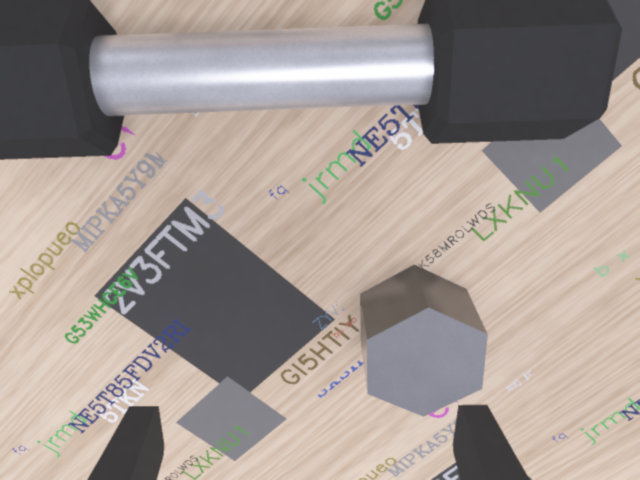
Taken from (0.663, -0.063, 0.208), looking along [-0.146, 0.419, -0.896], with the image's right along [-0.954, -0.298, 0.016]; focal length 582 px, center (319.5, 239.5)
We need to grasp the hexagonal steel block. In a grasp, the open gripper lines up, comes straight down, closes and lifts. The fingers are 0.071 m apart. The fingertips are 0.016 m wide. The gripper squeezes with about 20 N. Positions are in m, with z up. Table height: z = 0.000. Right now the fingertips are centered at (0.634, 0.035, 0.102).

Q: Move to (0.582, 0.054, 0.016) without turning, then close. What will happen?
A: It's held firmly, and lifts cleanly.
